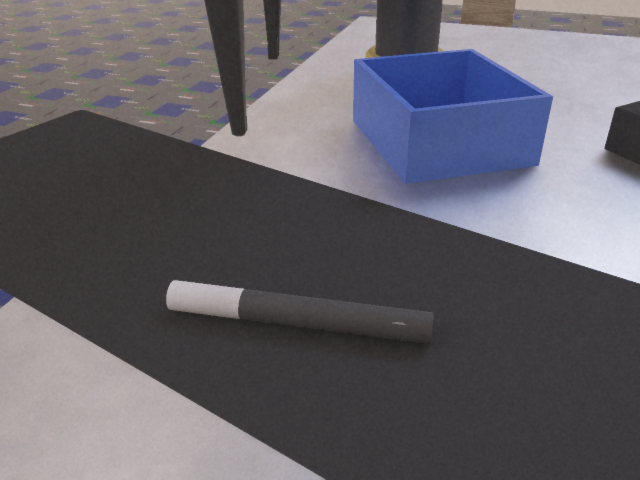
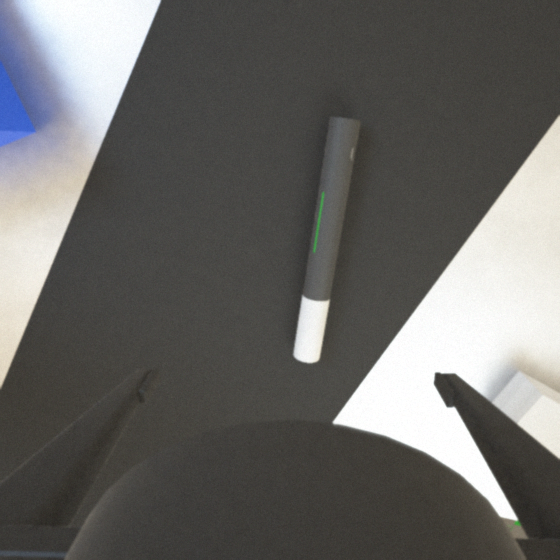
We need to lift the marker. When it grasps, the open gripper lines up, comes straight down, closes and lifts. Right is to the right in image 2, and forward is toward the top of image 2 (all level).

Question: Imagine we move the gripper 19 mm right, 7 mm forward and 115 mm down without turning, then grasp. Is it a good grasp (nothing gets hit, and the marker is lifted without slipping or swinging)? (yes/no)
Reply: yes

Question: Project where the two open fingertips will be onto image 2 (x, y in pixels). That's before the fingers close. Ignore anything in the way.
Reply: (250, 262) and (406, 262)

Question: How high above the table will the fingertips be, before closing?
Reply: 7 mm

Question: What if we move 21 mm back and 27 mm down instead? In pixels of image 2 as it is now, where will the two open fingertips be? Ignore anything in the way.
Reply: (184, 384) and (406, 387)

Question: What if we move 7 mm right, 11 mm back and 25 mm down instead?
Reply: (198, 365) and (427, 368)

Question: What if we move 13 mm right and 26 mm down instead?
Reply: (212, 340) and (446, 342)
